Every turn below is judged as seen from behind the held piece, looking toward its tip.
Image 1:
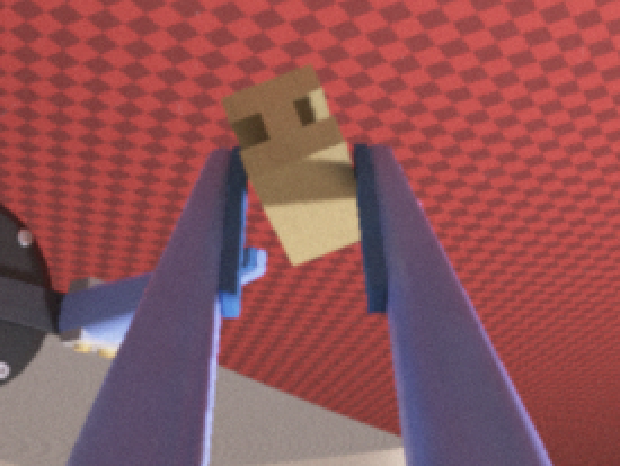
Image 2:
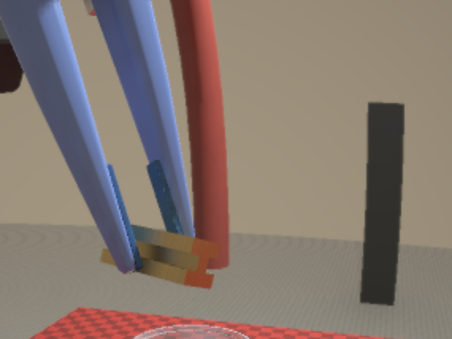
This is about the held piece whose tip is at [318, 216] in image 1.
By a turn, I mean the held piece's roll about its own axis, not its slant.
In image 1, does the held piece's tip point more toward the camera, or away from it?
away
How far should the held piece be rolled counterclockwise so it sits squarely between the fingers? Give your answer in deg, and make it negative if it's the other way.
-18.1
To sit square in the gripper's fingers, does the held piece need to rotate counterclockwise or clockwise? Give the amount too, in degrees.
18.1 degrees clockwise
